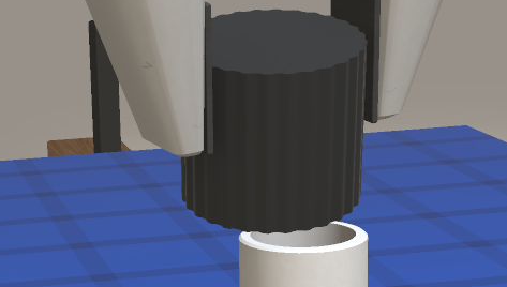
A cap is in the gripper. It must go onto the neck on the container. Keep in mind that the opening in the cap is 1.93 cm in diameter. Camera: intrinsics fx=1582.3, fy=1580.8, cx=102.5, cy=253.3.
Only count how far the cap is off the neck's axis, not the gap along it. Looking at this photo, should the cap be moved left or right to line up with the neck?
It should be moved right.
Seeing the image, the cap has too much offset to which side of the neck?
The left
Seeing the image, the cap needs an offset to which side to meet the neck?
The right
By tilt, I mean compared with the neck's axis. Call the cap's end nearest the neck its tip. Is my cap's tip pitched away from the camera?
Yes.
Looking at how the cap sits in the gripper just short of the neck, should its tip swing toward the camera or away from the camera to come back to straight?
Its tip should swing 13° toward the camera.
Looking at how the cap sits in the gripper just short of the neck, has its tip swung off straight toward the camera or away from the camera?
Its tip has swung 13° away from the camera.
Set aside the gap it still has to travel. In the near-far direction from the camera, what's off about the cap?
It's too far from the camera.
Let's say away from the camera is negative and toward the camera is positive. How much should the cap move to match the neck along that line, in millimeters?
+3.4 mm
